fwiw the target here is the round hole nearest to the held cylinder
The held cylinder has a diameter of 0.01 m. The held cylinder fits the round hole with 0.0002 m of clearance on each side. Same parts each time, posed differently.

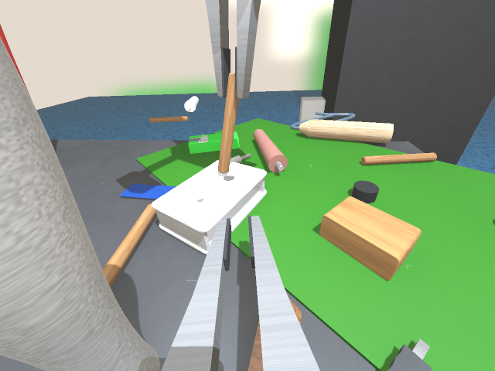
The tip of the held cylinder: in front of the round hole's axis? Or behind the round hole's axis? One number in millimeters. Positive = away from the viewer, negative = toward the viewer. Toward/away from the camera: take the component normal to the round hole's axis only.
5.0
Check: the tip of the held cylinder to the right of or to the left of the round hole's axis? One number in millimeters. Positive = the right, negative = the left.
-4.6
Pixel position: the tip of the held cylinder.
(223, 171)
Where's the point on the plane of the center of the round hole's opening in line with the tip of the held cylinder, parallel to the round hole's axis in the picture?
(223, 175)

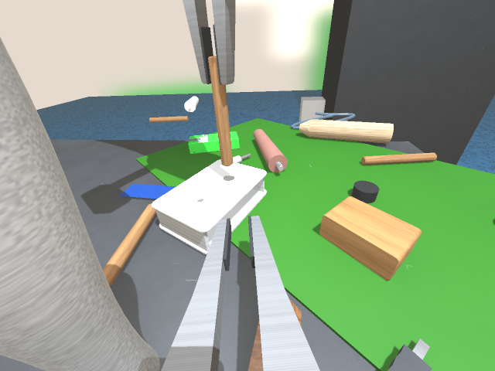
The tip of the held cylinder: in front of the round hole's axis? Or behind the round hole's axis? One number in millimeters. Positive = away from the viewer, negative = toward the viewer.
0.0
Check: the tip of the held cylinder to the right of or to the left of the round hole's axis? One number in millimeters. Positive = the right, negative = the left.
0.0
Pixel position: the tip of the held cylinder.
(227, 163)
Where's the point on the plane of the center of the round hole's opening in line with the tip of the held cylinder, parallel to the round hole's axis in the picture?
(228, 177)
